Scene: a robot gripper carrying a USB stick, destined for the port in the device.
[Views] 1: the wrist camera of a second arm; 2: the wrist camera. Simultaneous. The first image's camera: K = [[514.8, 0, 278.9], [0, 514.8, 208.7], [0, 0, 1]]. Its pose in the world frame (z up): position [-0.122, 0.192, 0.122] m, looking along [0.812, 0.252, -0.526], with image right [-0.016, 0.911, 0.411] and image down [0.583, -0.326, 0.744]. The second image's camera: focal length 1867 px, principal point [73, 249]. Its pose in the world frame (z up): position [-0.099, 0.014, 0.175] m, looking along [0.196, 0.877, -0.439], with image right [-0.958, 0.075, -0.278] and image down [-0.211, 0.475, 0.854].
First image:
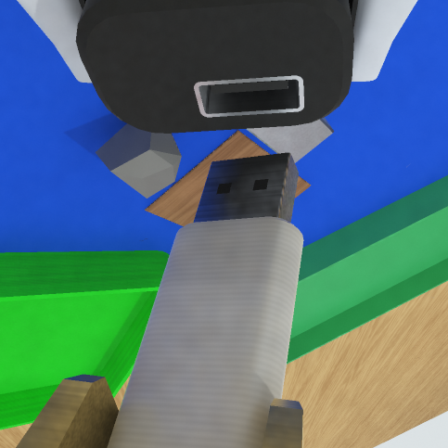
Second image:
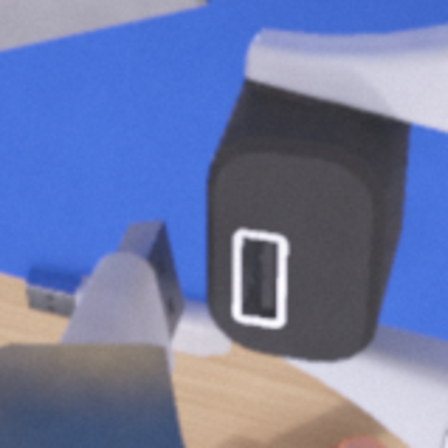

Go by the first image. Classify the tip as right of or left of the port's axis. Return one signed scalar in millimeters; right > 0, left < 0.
0.9
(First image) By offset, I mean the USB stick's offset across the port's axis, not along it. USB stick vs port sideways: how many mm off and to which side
0.9 mm, right
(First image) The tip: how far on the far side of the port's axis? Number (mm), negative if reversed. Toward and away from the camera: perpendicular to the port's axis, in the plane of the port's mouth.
12.1
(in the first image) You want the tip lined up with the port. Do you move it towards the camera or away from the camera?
towards
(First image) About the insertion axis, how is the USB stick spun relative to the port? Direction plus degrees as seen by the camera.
CCW 14°
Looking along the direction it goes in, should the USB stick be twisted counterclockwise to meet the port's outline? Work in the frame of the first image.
No.
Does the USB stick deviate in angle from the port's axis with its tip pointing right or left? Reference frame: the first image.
right
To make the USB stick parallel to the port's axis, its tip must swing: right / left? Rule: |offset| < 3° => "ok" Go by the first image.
left
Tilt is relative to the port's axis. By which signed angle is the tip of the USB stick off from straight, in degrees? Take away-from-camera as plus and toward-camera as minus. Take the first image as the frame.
+2°
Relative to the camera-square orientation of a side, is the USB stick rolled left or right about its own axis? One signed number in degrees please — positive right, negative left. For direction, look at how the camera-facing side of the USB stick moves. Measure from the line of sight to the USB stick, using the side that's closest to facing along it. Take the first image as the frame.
-29
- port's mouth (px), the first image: [250, 97]
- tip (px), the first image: [255, 166]
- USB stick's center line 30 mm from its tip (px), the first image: [207, 370]
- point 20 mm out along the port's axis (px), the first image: [246, 230]
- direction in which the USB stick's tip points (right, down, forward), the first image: [0.14, -0.78, 0.61]
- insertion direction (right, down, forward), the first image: [-0.01, -0.81, 0.58]
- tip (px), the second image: [157, 265]
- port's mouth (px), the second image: [259, 279]
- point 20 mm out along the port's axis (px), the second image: [221, 390]
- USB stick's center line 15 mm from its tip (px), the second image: [130, 329]
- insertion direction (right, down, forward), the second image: [0.28, -0.59, 0.75]
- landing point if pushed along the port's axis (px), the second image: [159, 259]
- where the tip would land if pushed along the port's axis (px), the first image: [255, 160]
